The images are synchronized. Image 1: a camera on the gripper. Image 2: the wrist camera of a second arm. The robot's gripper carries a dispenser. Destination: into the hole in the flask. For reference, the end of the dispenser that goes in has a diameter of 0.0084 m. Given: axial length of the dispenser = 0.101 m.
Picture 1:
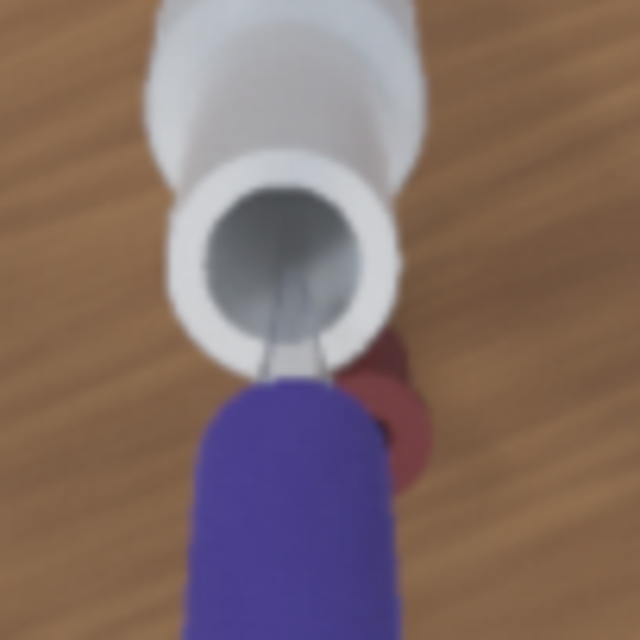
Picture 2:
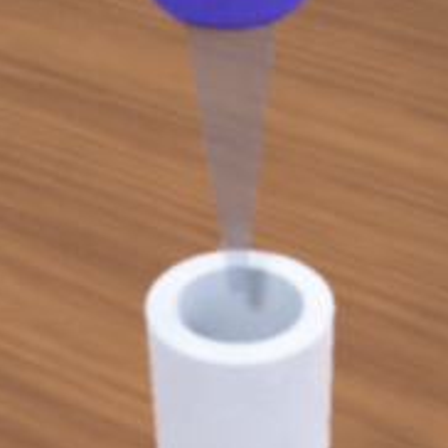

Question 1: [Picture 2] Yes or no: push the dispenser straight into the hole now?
Yes. It's lined up and straight, so push it straight in.
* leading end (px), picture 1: (293, 275)
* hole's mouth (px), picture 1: (282, 264)
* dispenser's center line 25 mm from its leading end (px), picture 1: (292, 425)
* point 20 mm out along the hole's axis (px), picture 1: (280, 379)
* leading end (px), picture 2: (236, 288)
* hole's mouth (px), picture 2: (239, 304)
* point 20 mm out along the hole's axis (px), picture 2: (235, 130)
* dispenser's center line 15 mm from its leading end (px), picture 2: (233, 159)
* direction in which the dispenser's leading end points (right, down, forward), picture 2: [-0.01, 0.70, 0.71]
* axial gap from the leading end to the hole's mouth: 1 mm
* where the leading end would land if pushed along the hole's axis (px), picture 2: (237, 299)
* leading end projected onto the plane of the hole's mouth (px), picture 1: (293, 267)
